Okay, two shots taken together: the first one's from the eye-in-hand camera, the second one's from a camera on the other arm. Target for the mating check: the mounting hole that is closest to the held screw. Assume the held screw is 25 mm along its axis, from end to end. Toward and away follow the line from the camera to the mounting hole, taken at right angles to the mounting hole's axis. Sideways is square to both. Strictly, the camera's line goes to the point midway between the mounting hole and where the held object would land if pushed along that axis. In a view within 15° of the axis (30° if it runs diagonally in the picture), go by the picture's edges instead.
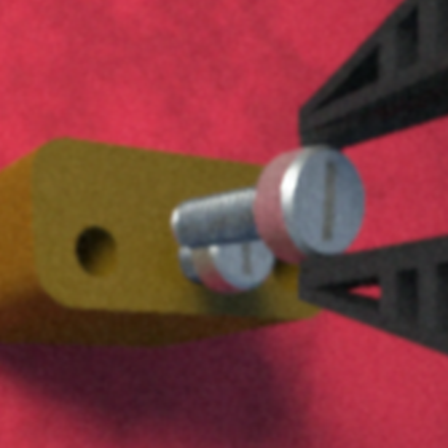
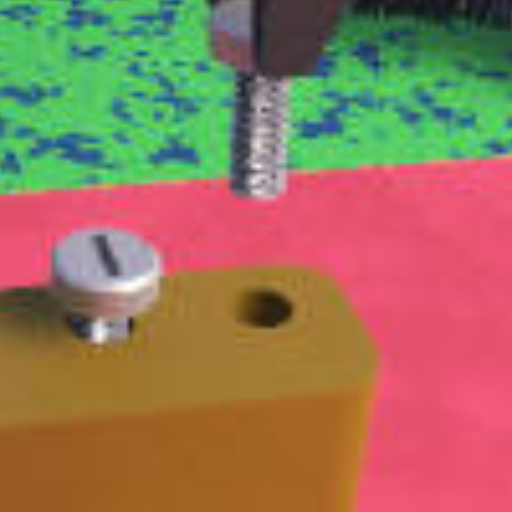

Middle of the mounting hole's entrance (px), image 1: (97, 251)
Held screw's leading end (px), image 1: (190, 225)
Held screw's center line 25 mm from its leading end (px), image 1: (326, 202)
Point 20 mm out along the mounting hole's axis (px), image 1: (176, 222)
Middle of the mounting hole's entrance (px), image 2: (259, 307)
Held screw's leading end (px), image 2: (255, 189)
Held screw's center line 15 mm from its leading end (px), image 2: (261, 86)
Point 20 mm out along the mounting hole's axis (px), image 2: (275, 189)
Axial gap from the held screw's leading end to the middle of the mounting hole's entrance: 20.1 mm
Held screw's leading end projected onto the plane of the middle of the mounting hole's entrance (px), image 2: (240, 308)
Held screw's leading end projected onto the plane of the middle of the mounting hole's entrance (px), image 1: (109, 254)
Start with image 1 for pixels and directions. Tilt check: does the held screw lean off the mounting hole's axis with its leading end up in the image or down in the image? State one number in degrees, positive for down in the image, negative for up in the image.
-8
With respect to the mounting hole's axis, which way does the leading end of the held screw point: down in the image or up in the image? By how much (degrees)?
Up, 8 degrees
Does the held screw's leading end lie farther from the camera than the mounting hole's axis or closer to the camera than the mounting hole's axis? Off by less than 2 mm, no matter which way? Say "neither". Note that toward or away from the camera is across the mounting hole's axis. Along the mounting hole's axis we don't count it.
Farther
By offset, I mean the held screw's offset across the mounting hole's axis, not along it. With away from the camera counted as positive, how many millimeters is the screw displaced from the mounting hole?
2.5 mm
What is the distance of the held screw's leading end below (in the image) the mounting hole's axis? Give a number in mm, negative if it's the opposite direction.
1.2
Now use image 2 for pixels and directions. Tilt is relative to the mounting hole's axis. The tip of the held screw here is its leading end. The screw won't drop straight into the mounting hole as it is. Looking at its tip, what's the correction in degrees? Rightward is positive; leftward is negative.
-3°
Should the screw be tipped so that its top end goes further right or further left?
right
